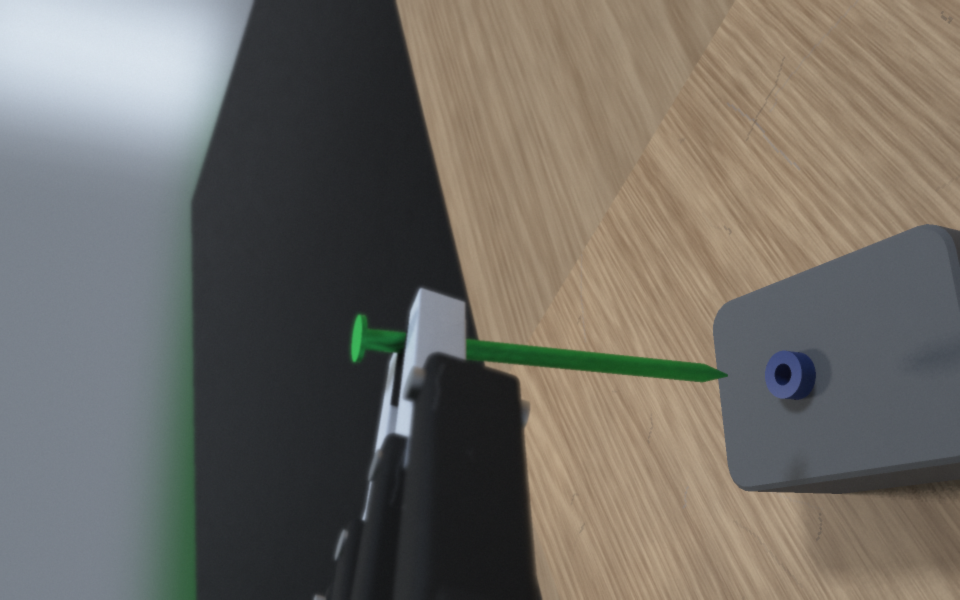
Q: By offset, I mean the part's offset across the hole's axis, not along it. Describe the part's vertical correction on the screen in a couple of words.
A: Move it up
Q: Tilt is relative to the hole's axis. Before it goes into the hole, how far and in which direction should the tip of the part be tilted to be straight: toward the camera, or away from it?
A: 8.9° away from the camera
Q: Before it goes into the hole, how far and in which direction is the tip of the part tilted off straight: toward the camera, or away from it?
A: 8.9° toward the camera
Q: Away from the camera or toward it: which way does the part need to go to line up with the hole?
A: away
